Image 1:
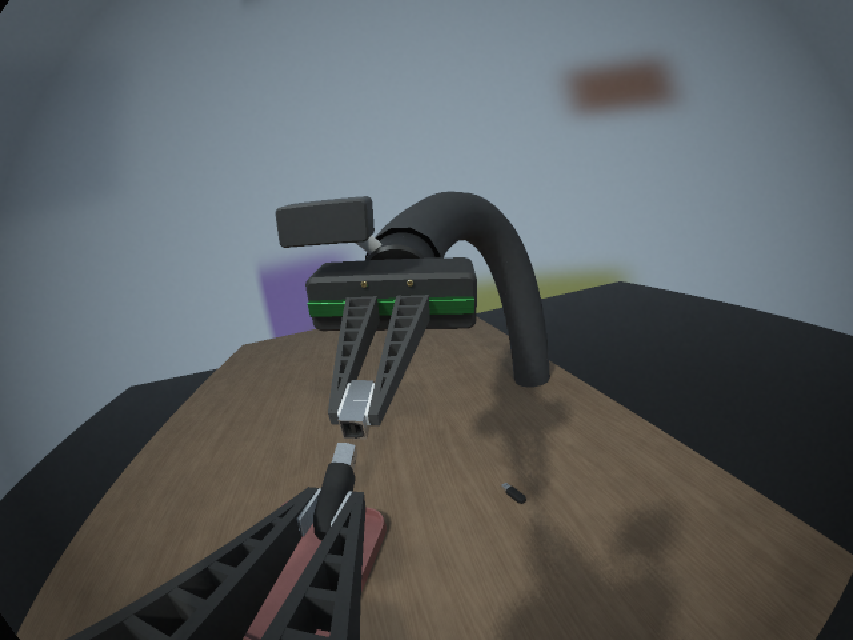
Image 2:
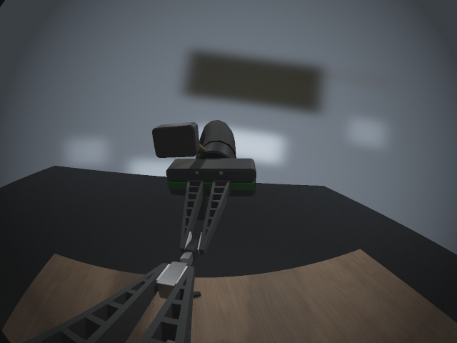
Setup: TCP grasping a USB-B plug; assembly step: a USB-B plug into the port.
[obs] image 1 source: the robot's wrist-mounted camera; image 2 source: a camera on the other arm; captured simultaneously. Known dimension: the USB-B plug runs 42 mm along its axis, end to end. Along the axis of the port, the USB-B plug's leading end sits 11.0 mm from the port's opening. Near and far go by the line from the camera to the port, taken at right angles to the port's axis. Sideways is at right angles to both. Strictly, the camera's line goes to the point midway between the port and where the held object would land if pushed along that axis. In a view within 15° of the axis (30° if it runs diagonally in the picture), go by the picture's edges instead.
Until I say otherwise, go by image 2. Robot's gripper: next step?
It's lined up and straight, so push it straight in.
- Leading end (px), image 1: (347, 448)
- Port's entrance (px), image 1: (352, 430)
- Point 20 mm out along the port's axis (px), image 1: (343, 465)
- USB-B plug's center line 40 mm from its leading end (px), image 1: (326, 532)
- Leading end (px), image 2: (184, 262)
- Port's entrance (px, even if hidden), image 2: (180, 269)
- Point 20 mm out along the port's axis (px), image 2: (187, 257)
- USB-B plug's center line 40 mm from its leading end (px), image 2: (196, 243)
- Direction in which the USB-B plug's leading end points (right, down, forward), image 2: [-0.01, -0.03, -1.00]
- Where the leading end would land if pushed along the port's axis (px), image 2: (180, 269)
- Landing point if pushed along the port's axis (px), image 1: (353, 430)
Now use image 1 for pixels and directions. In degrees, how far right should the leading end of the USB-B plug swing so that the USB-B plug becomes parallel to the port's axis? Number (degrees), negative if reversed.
0
